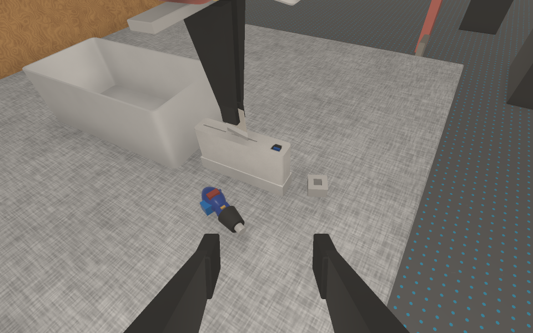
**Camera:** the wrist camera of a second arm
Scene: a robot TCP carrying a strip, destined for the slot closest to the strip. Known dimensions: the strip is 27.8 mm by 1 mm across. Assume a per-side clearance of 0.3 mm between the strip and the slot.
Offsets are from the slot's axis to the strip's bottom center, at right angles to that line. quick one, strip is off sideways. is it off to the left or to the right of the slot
to the left
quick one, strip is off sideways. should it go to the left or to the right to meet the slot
to the right
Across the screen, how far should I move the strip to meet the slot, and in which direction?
5.9 mm to the right
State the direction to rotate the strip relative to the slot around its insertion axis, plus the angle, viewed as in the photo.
counterclockwise, 12°
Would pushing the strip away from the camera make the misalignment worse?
Yes
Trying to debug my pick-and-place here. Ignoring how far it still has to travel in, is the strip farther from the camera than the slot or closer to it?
Farther
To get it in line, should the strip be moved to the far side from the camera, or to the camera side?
To the camera side, 3.8 mm.
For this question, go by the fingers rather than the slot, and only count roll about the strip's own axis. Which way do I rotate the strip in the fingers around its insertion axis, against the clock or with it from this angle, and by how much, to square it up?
Against the clock, 12°
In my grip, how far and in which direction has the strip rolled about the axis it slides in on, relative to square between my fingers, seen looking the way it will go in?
12° clockwise
